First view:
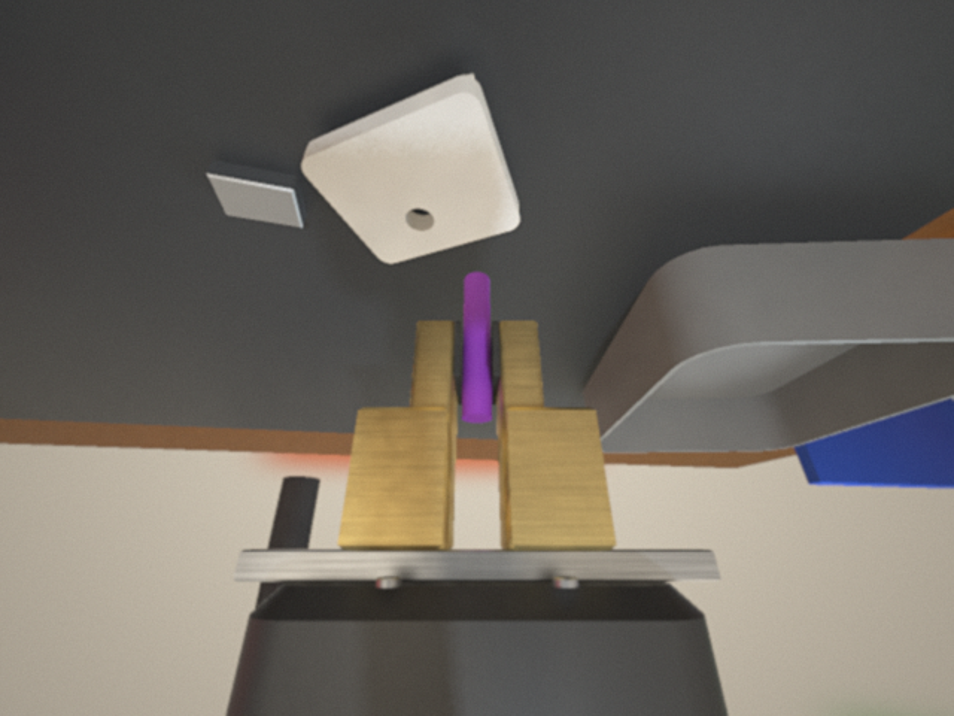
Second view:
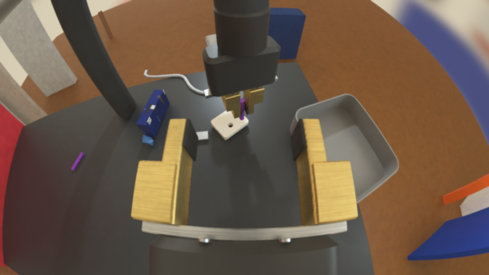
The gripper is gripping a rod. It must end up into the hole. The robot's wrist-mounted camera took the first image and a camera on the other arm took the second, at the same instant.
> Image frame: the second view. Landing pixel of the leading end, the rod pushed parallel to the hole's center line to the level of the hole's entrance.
[241, 124]

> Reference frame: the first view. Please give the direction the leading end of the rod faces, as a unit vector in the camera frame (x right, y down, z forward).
[0.00, -0.89, 0.45]

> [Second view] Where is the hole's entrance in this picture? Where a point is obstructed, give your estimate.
[230, 125]

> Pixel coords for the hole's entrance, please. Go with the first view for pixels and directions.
[419, 220]

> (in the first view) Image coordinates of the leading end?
[476, 280]

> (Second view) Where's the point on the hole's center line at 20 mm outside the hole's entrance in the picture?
[229, 118]

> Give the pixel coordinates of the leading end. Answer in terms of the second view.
[241, 118]

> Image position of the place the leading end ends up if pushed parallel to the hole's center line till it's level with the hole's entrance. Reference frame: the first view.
[476, 234]

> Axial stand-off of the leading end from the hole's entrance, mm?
21 mm

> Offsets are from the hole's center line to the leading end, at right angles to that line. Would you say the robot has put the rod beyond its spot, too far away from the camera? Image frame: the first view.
Yes

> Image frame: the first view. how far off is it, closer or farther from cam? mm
farther, 4 mm

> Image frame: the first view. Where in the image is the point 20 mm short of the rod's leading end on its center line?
[476, 333]

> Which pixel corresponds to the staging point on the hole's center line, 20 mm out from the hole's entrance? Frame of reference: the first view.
[415, 266]

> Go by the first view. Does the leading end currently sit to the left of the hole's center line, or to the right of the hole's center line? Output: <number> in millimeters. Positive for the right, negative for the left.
20

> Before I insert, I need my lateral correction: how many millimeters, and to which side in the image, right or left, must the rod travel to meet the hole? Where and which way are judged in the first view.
20 mm, left

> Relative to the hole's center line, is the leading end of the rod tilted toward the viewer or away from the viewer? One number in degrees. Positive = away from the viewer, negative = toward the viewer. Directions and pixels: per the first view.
0

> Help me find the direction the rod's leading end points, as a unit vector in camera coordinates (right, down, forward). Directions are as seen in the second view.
[-0.01, 0.48, 0.88]
